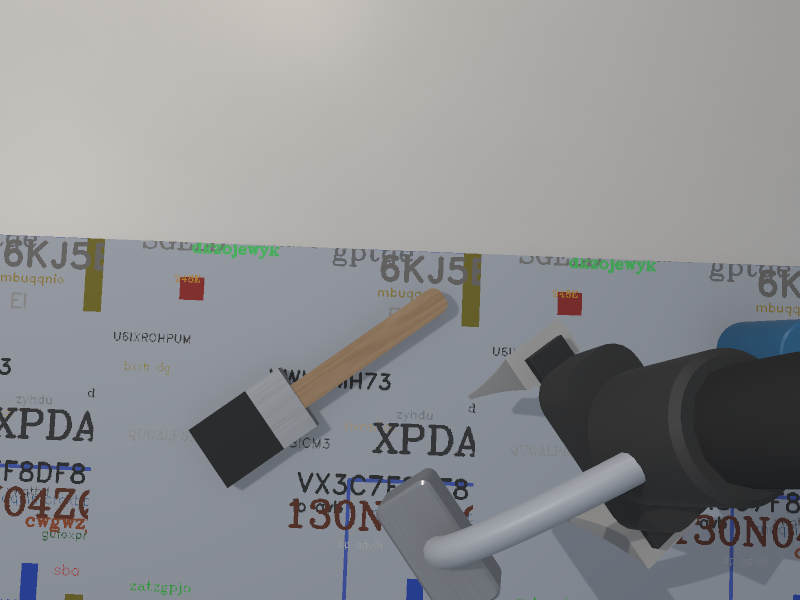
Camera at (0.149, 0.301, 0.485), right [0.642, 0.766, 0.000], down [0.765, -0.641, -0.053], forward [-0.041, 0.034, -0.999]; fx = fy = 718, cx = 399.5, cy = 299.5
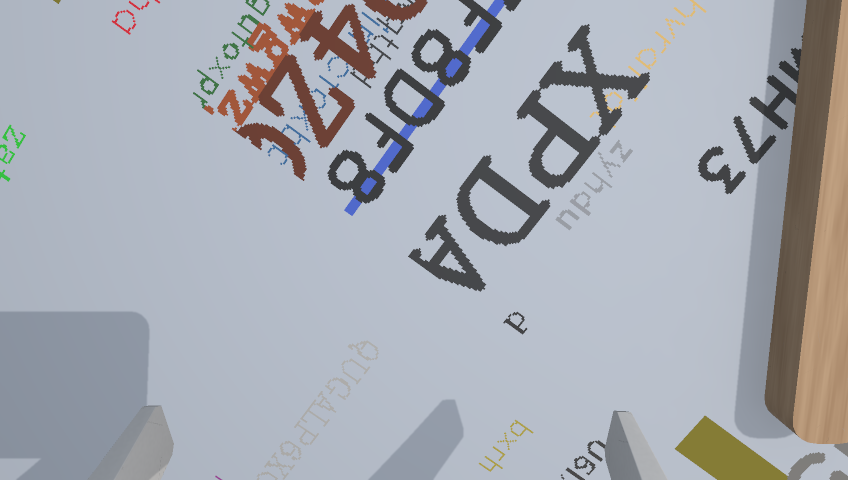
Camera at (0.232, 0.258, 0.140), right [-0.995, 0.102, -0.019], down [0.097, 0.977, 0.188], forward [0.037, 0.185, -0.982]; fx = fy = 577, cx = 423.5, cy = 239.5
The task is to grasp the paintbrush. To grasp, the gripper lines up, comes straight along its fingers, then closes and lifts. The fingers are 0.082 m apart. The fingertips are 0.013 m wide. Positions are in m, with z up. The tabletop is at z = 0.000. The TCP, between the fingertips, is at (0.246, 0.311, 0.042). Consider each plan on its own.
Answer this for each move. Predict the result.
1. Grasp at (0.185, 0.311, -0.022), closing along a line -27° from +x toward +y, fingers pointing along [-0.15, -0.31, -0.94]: A finger hits the paintbrush on the way in.
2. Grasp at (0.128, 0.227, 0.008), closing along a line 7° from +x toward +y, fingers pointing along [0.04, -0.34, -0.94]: It's held firmly, and lifts cleanly.
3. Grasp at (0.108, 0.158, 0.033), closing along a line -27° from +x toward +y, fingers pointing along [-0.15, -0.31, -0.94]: The fingers miss it, and close on air.
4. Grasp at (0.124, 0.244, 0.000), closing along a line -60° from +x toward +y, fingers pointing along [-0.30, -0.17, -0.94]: A finger hits the paintbrush on the way in.
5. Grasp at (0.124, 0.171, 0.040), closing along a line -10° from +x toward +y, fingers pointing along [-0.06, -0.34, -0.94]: The fingers miss it, and close on air.
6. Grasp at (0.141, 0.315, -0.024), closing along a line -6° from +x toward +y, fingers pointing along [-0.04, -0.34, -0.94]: A finger hits the table on the way in.
